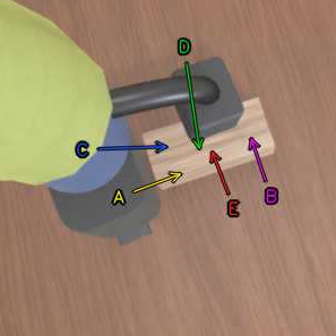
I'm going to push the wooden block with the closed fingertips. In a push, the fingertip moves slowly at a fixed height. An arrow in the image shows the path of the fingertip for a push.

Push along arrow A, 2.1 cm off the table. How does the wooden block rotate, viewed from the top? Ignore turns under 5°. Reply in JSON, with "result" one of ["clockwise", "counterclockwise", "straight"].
{"result": "counterclockwise"}
